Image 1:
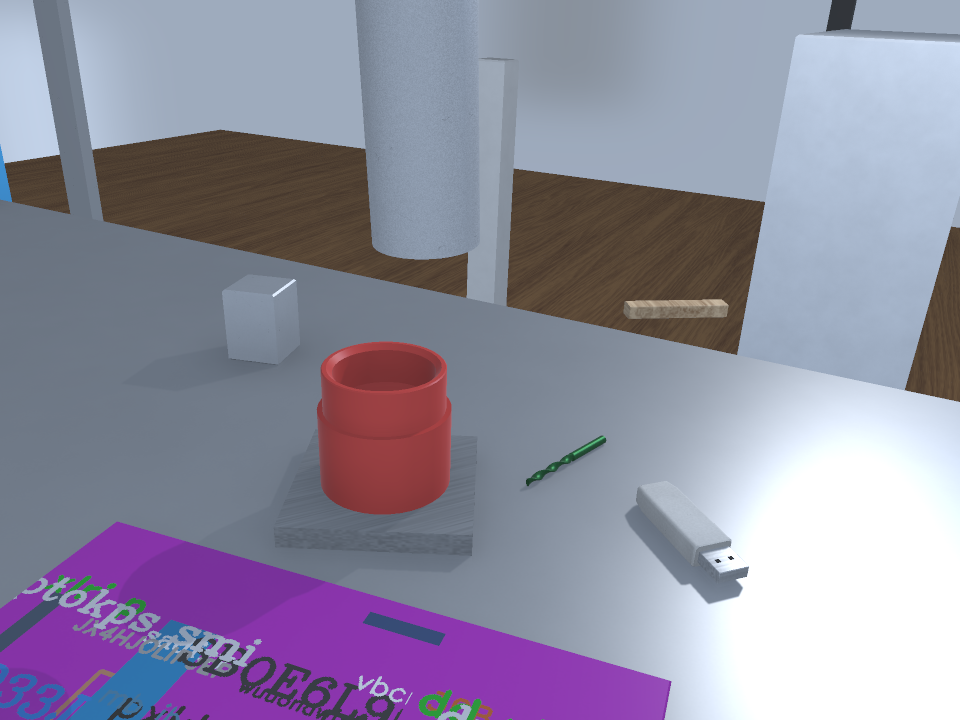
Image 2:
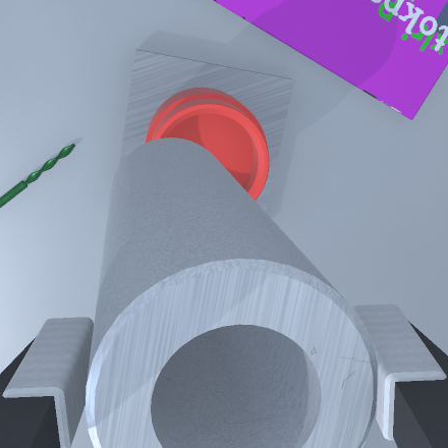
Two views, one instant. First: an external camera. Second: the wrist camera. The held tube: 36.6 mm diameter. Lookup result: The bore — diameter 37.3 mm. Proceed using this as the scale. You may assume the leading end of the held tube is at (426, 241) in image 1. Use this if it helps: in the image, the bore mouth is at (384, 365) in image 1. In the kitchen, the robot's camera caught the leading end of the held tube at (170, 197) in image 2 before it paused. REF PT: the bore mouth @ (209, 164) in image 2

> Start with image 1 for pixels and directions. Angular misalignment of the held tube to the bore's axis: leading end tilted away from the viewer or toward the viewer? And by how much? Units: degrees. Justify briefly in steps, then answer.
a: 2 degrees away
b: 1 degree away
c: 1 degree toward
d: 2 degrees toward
If it were straight, the held tube would be seen about 74° from end-on
It's seen about 72° from end-on
Its tail end leans 74 - 72 = 2° toward the viewer, so its leading end points away from the viewer
=> a
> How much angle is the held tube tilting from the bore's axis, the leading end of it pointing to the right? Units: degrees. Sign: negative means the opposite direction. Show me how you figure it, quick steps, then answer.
Leading end at (426, 241)
50 mm back along its center line: (420, 87)
If it were straight, that would be at (427, 86)
The difference has a component of 7.6 px to the left
At about 3.2 px/mm, that's 7.6 / 3.2 = 2.4 mm
Its tail end leans asin(2.4 / 50) = 3° that way, so its leading end points to the right
=> 3
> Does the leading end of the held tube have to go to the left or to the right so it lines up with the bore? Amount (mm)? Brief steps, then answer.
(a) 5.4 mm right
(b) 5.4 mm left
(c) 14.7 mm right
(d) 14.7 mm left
Leading end at (426, 241), bore at (384, 365)
Gap along the axis ≈ 45.4 mm
Pushed straight in, it lands at (425, 362)
Its miss has a component of 41.0 px to the right
Scale that way ≈ 2.78 px/mm
Offset = 41.0 / 2.78 = 14.7 mm
=> d
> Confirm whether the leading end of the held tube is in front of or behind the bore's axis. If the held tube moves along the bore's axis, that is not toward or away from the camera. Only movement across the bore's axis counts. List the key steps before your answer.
Leading end at (426, 241), bore at (384, 365)
Gap along the axis ≈ 45.4 mm
Pushed straight in, it lands at (425, 362)
Its miss has a component of 2.9 px away from the viewer
Scale that way ≈ 1.15 px/mm
Offset = 2.9 / 1.15 = 2.5 mm
=> Behind
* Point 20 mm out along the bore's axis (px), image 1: (383, 313)
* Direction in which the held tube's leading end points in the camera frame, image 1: [0.01, 0.89, 0.45]
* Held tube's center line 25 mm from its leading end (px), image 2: (176, 216)
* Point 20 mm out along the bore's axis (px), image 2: (213, 175)
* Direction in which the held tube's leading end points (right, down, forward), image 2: [-0.13, -0.26, 0.96]
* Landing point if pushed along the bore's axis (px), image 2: (169, 169)
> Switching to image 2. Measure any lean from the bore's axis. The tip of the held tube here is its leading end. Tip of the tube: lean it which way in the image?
Right
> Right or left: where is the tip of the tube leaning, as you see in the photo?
left
